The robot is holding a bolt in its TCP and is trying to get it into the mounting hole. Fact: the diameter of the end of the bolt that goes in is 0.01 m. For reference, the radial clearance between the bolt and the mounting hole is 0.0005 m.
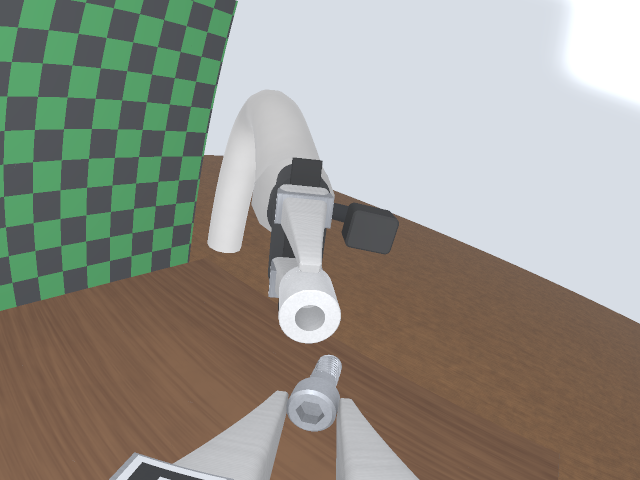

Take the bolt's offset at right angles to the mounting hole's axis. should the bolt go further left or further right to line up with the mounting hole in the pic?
further left

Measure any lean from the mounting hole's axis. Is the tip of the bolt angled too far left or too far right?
Too far right

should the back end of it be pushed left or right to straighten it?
right

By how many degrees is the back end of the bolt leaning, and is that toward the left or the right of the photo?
14°, toward the left.

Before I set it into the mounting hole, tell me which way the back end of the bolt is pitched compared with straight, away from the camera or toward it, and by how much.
Toward the camera by 15°

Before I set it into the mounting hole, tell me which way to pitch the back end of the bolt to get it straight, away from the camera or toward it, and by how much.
Away from the camera by 15°

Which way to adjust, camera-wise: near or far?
Near.

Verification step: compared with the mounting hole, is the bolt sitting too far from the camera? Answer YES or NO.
YES
